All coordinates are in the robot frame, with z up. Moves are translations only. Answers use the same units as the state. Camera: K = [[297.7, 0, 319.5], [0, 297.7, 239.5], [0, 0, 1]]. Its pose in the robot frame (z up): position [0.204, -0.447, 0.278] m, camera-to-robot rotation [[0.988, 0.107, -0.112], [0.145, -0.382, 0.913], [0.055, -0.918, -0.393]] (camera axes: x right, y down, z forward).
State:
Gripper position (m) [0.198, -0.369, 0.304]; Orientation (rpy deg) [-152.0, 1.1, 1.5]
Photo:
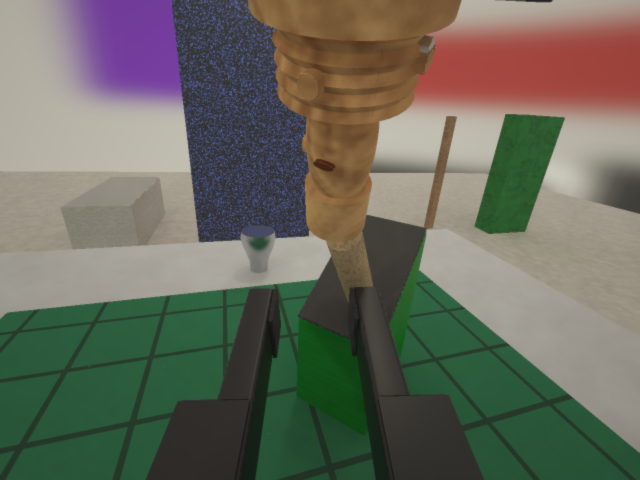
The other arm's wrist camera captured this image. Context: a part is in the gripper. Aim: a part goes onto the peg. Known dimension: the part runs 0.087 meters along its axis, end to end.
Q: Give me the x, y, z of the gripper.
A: [0.198, -0.369, 0.304]
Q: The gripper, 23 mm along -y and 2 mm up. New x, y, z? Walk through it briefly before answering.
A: Now at [0.198, -0.369, 0.304]
Move by [0.000, -0.023, 0.002]
x: 0.198 + 0.000 = 0.198
y: -0.369 - 0.023 = -0.392
z: 0.304 + 0.002 = 0.306
So: [0.198, -0.392, 0.306]
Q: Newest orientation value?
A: [-152.0, 1.1, 1.5]
